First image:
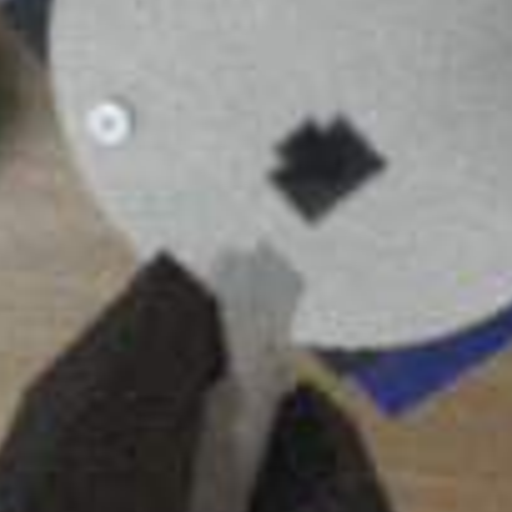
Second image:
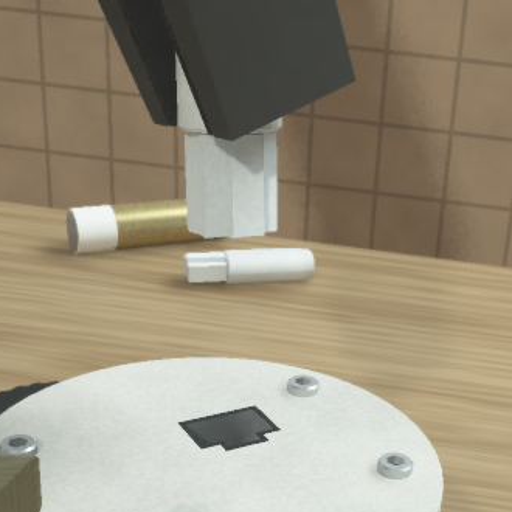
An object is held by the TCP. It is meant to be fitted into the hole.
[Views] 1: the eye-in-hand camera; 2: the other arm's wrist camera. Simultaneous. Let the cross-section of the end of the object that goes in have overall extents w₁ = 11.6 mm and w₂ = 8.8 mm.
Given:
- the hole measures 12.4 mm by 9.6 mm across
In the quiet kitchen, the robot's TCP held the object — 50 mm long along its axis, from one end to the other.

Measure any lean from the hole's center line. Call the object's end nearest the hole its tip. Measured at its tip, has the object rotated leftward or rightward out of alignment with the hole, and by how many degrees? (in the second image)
Rightward, 2°
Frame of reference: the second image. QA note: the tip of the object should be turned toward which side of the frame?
Left
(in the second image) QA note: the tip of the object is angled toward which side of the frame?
Right
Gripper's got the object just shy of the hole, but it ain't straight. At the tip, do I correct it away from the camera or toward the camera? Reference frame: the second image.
Away
